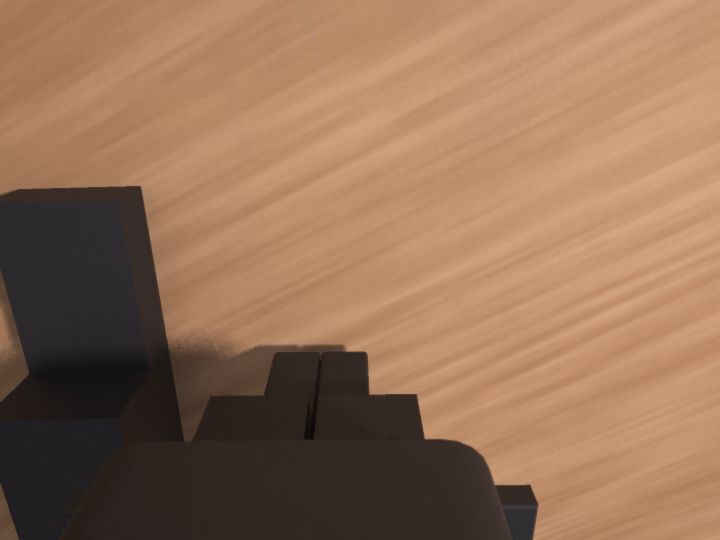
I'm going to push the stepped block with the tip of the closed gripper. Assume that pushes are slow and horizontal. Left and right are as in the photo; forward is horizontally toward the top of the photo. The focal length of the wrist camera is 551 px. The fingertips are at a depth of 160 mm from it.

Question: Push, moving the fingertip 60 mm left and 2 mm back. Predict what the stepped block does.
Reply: It slides along with almost no turn.

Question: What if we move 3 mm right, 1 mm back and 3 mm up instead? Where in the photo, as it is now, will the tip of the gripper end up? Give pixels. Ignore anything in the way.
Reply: (332, 373)
